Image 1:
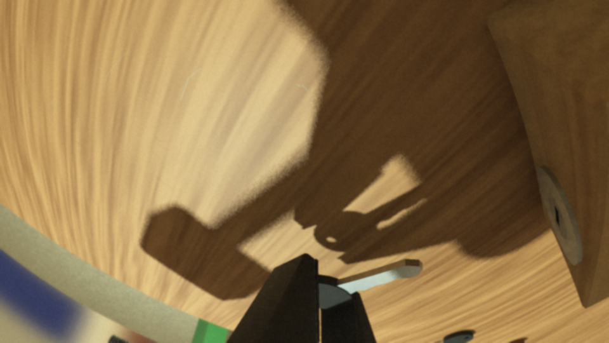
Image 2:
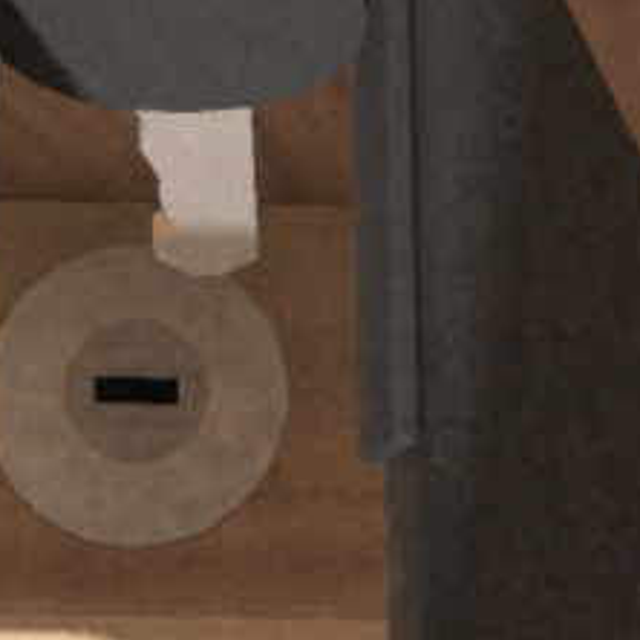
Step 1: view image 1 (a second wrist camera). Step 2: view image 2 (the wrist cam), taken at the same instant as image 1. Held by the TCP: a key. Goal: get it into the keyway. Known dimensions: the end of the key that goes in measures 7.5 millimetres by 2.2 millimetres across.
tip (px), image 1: x=420, y=264
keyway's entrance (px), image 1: x=557, y=216
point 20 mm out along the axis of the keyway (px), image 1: x=493, y=246
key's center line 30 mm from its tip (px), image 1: x=336, y=289
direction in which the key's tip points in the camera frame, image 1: [0.72, -0.42, -0.56]
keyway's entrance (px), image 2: x=135, y=390
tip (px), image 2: x=205, y=260
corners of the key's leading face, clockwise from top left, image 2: x=190, y=245, x=221, y=245, x=221, y=274, x=189, y=275
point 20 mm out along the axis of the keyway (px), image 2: x=132, y=331
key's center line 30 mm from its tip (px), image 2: x=182, y=57
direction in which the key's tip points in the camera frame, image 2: [0.05, 0.46, 0.89]
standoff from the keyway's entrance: 40.2 mm
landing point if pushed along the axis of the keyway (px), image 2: x=195, y=396
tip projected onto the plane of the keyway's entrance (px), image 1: x=556, y=205

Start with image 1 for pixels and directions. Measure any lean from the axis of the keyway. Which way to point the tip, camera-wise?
Away from the camera.

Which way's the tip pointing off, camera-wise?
Toward the camera.

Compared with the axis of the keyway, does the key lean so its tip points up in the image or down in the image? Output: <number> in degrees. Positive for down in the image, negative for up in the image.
+1

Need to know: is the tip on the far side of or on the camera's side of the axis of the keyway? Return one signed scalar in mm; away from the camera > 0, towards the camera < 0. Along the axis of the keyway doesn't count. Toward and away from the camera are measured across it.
-4.9

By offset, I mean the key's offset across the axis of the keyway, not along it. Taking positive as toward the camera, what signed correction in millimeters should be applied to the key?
-4.9 mm

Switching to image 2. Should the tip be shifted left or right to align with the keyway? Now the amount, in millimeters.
left, 5.5 mm
